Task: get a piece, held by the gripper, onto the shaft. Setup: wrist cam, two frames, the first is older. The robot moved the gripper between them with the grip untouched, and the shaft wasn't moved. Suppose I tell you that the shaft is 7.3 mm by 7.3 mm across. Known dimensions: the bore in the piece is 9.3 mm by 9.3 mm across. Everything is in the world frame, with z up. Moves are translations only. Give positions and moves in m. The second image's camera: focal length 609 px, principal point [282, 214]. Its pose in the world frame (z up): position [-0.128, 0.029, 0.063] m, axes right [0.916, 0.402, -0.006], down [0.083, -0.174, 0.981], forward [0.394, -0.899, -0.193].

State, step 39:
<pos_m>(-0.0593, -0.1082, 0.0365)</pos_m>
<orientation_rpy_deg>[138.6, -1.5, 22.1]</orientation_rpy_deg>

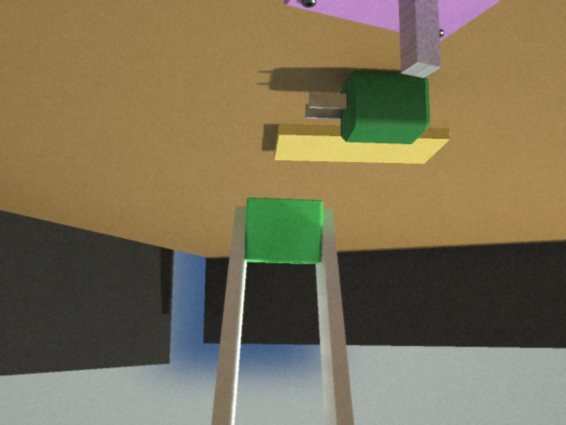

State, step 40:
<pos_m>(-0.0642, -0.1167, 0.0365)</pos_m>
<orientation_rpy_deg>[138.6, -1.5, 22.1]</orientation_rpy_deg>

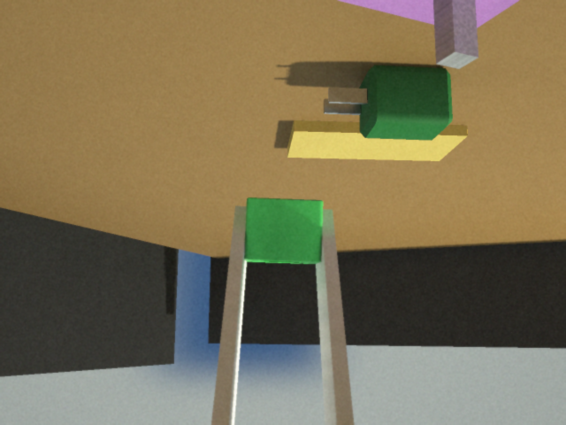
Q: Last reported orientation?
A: [138.6, -1.5, 22.1]
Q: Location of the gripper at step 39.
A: (-0.0593, -0.1082, 0.0365)
